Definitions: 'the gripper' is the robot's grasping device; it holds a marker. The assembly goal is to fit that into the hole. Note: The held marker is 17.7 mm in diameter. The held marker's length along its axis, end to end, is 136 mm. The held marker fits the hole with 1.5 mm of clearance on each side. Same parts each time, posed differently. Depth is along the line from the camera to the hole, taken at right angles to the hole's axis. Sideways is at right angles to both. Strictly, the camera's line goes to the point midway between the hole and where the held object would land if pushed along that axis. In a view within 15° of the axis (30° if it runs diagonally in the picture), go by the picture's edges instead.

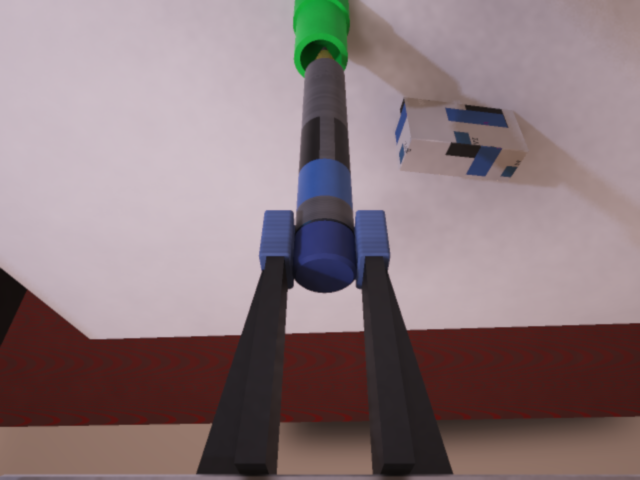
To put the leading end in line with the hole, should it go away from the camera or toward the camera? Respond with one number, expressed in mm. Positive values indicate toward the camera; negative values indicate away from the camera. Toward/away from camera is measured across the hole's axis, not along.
-6.4

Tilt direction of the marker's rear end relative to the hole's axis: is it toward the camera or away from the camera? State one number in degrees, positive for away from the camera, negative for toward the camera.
-5
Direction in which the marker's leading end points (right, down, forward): [0.00, -0.75, 0.67]
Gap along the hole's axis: 1.1 mm

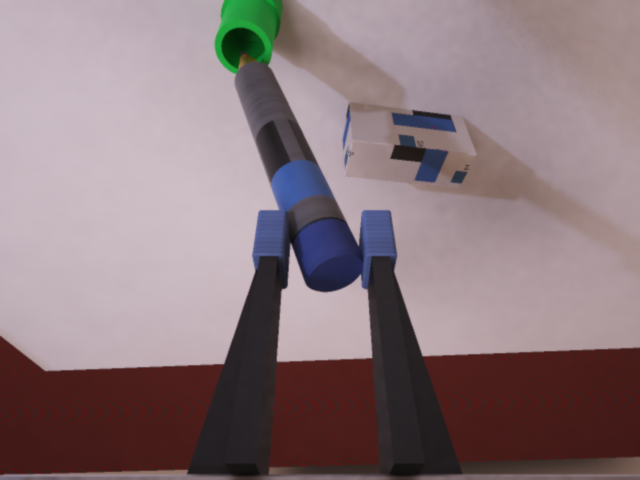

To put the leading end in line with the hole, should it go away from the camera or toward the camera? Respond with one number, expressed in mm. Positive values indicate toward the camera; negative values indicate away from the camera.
0.9

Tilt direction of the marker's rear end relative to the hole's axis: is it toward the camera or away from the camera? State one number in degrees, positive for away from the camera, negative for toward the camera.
-6
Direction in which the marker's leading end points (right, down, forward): [-0.31, -0.71, 0.63]
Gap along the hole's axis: 1.4 mm

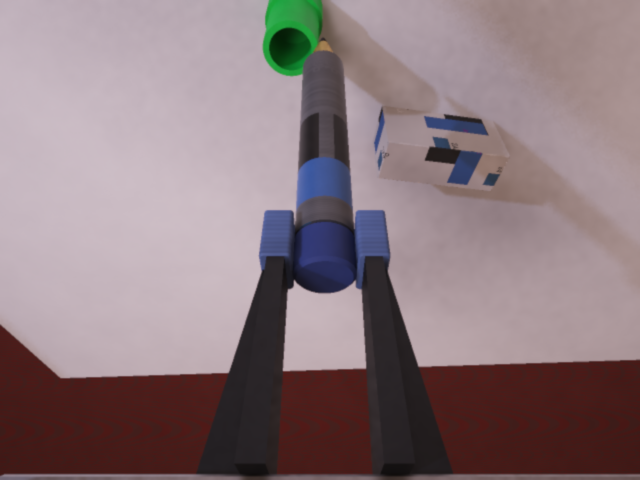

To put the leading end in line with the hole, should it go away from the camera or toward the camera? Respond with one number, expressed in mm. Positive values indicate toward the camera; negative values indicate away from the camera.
-6.9

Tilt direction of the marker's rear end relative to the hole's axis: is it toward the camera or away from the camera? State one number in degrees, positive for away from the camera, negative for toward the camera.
4
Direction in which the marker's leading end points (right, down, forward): [-0.01, -0.77, 0.64]
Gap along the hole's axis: 1.0 mm

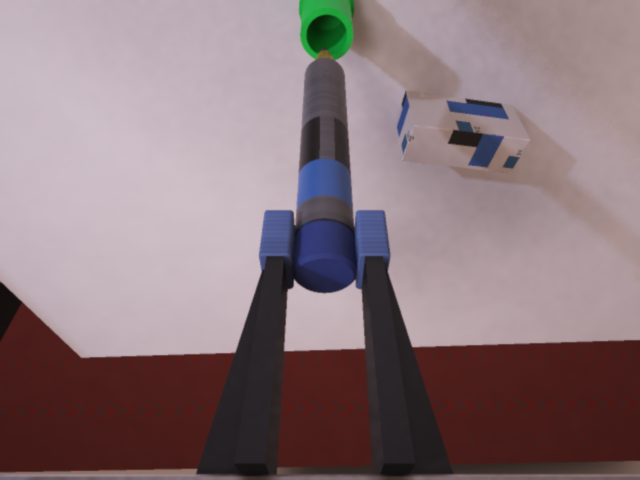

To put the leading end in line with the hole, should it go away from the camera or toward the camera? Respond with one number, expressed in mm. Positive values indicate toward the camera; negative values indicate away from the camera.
-0.6

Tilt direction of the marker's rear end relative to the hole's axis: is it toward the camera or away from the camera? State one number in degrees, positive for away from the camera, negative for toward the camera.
0
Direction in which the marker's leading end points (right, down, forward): [0.00, -0.75, 0.67]
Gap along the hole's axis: 15.2 mm

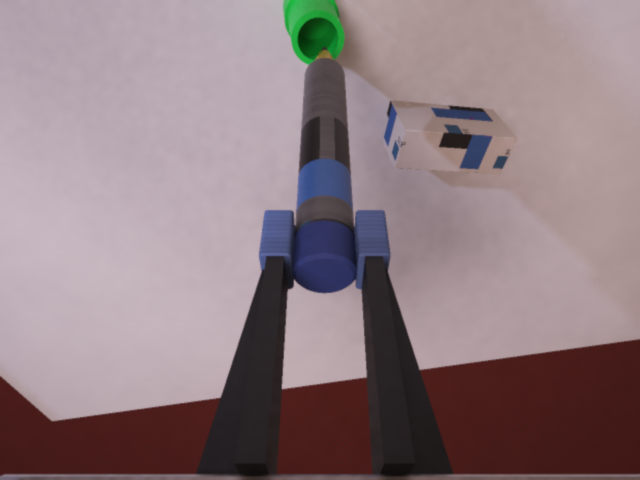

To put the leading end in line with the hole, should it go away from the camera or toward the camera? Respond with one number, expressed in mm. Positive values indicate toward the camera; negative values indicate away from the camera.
0.6

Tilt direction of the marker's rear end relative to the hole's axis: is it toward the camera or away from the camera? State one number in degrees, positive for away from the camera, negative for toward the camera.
4
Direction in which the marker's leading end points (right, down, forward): [0.00, -0.75, 0.67]
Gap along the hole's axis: 12.9 mm

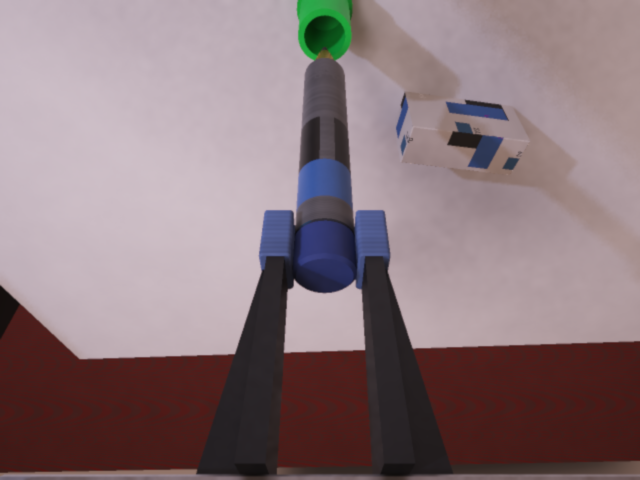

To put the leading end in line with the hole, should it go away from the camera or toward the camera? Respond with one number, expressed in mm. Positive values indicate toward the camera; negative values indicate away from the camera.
0.0

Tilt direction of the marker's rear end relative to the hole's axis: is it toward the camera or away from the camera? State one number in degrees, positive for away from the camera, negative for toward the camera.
0
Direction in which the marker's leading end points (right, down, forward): [0.00, -0.75, 0.67]
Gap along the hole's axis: 12.8 mm

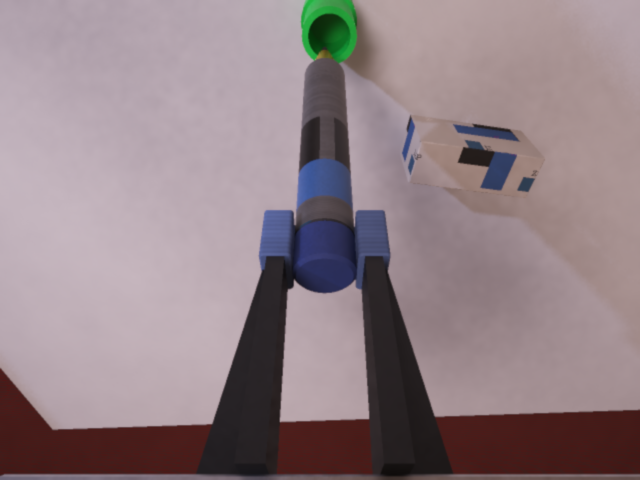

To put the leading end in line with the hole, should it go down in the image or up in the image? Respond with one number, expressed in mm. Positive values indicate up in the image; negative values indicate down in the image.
3.9

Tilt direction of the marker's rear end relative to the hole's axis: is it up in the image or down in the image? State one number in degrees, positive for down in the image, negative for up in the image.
11
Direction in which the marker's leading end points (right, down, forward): [0.00, -0.75, 0.67]

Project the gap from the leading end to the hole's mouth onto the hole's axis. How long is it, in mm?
Hard to tell from nearly end-on: roughly 0 to 13 mm. A look from the side would settle it.

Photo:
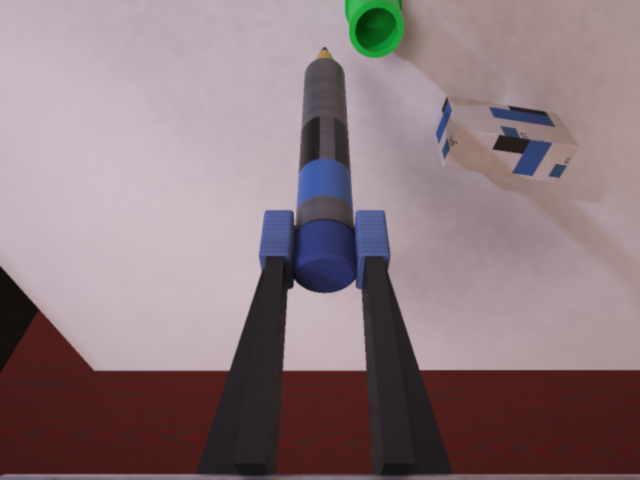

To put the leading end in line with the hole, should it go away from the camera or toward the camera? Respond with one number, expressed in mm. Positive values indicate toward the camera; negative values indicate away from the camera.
3.3

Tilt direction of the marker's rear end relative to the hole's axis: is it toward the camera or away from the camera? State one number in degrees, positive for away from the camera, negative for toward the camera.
3
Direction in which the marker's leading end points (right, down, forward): [0.00, -0.75, 0.67]
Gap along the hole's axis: 10.6 mm
